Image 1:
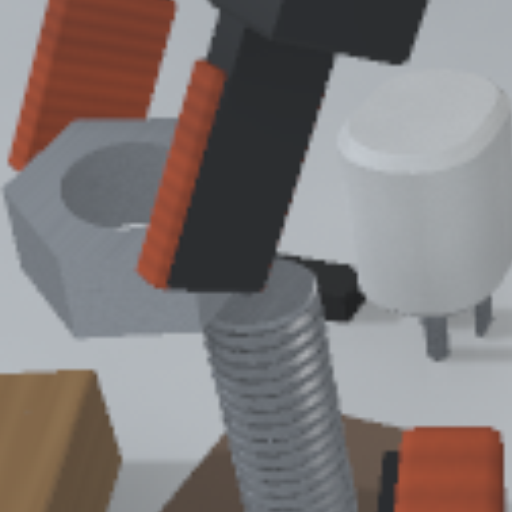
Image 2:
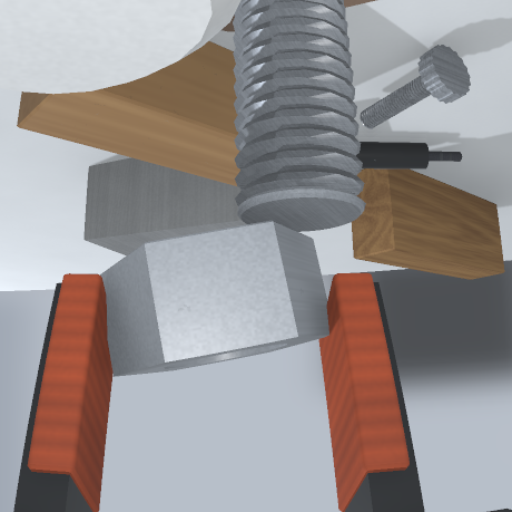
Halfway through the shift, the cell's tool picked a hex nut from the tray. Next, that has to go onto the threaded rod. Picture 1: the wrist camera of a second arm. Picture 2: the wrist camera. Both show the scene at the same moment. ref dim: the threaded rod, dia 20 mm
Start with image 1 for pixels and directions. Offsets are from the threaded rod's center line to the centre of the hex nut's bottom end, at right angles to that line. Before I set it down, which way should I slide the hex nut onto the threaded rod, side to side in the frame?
Right
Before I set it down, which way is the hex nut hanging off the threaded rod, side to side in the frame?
Left
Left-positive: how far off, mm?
16.3 mm
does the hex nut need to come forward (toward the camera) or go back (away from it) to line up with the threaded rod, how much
forward, 8.7 mm
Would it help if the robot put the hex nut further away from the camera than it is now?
No
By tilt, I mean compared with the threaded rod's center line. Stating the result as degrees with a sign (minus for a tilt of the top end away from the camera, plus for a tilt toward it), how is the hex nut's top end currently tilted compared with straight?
+10°
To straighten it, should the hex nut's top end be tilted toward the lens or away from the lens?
Away from the lens, 10 degrees.
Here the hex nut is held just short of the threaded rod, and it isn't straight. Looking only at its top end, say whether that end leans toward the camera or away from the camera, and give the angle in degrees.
Toward the camera, 10°
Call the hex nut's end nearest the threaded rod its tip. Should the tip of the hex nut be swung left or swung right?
It should be swung right.
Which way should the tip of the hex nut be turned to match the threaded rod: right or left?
Right
